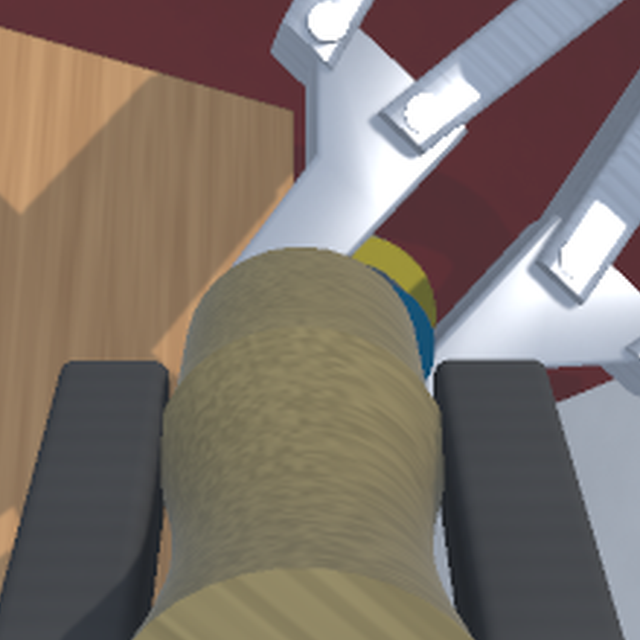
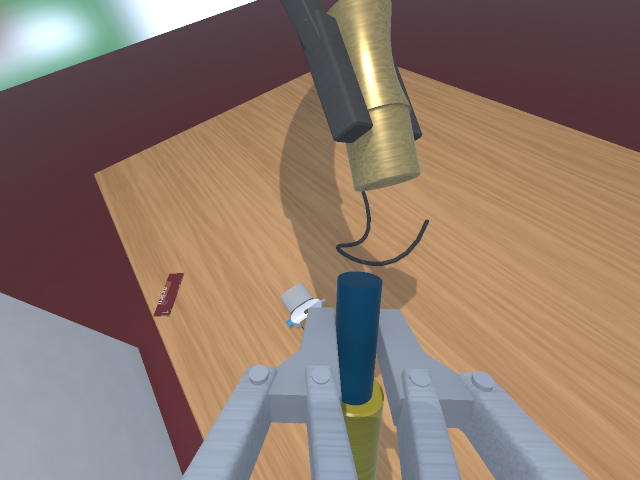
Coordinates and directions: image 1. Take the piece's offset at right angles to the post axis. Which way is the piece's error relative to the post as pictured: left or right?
Left
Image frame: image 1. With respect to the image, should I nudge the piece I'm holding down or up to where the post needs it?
down
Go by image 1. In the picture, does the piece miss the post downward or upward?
It misses upward in the picture.
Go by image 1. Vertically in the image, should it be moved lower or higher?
Lower
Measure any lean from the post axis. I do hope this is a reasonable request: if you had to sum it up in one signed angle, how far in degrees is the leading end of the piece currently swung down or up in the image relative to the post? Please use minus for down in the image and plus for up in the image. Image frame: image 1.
+18°
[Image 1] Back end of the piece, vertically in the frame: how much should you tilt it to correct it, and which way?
18°, up
